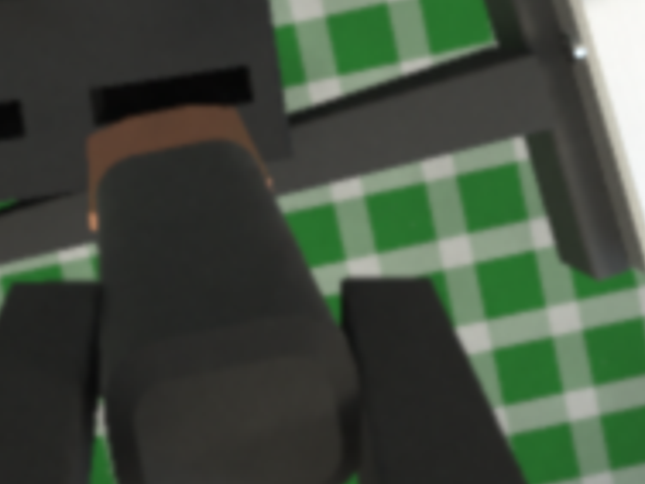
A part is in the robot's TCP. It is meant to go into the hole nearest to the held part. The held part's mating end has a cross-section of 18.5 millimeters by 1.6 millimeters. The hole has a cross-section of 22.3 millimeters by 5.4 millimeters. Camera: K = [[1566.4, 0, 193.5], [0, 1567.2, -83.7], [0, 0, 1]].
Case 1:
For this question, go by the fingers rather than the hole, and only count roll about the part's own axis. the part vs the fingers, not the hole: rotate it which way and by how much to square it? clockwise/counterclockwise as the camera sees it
clockwise, 9.7°

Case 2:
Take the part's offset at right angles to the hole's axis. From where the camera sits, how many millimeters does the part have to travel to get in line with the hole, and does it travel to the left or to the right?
1.5 mm, to the right

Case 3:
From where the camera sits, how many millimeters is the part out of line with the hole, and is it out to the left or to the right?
1.5 mm, to the left

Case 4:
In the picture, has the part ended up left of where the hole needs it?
Yes

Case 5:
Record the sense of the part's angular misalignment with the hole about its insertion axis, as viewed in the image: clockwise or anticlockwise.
anticlockwise

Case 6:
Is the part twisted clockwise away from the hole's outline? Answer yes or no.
No

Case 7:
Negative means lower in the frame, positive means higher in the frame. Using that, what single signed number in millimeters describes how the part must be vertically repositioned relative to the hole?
+1.3 mm

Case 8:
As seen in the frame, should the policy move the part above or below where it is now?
Above

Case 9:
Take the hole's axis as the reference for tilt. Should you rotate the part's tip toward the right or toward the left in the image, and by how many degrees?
Toward the right, 3.9°

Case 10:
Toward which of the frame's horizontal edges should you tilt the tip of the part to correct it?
Toward the bottom edge
